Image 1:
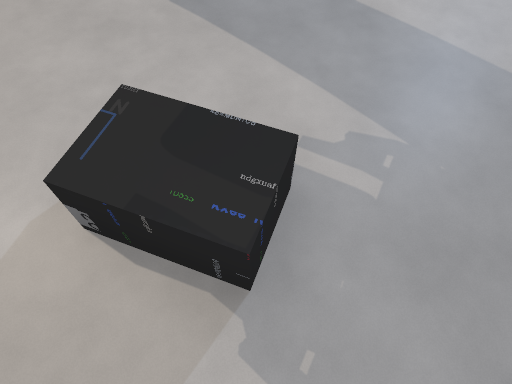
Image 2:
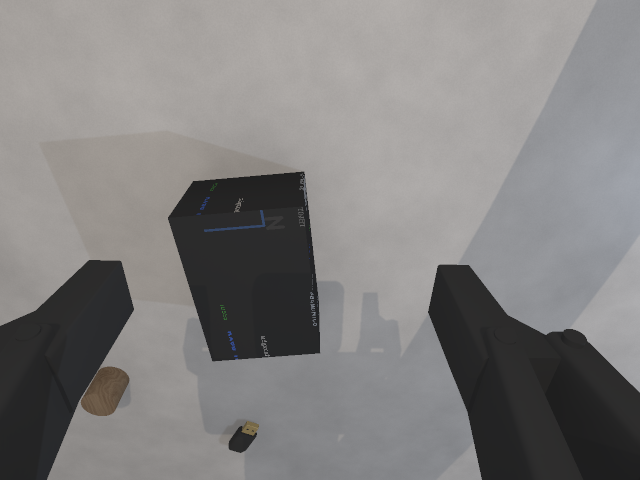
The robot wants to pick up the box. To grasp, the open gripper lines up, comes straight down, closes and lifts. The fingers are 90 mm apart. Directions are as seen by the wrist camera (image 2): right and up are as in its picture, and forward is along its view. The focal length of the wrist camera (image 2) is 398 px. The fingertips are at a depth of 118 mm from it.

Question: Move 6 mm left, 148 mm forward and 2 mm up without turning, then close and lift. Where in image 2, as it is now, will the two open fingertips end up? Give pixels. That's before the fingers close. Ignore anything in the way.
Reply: (226, 258) and (361, 259)

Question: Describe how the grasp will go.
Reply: A finger hits the box on the way in.
